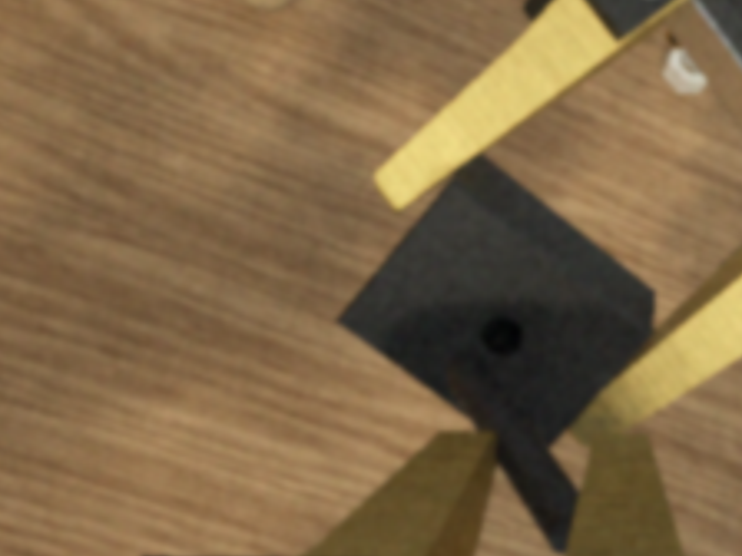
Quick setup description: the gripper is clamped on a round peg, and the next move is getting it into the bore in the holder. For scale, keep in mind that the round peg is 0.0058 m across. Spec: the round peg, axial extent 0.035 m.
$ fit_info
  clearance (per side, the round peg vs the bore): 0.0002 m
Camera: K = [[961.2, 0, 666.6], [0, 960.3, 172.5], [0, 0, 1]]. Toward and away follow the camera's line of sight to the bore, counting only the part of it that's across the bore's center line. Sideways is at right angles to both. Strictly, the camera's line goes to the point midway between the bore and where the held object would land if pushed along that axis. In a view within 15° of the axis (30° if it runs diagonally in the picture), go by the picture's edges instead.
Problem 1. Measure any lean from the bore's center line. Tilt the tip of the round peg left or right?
Right

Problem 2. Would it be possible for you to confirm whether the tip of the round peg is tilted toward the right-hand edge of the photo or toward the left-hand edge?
It is tilted toward the left-hand edge.

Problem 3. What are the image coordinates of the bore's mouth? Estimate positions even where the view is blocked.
[502, 336]

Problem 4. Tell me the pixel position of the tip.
[458, 361]

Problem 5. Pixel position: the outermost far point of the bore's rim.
[494, 354]

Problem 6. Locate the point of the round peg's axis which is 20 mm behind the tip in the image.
[518, 449]

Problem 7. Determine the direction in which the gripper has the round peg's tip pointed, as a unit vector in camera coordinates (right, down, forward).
[-0.52, -0.37, 0.77]

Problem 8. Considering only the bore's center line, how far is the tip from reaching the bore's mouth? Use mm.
9.0 mm

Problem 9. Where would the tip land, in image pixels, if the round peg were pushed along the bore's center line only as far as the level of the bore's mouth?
[472, 334]

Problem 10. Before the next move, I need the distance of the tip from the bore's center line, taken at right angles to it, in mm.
4.3
